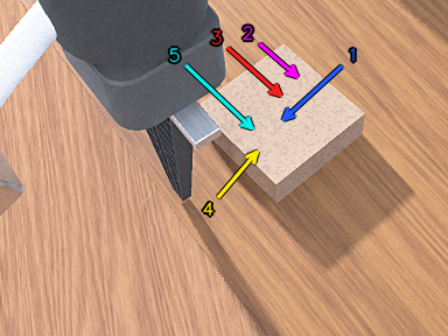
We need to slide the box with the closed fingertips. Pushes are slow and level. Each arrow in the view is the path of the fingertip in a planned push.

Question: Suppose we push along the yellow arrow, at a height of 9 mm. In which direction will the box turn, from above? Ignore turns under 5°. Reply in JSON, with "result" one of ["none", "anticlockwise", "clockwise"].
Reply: {"result": "none"}
